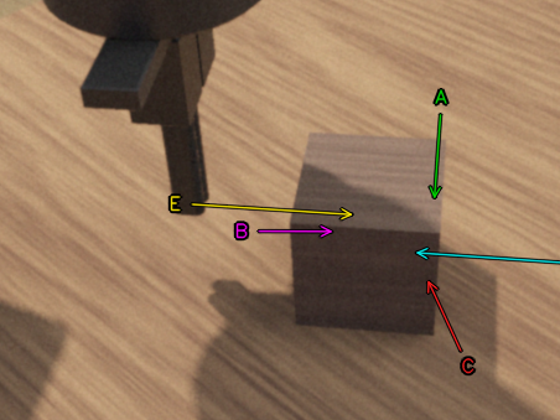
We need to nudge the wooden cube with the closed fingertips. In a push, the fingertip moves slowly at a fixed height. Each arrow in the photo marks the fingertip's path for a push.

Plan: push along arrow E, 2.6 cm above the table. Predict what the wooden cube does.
It slides along with almost no turn.
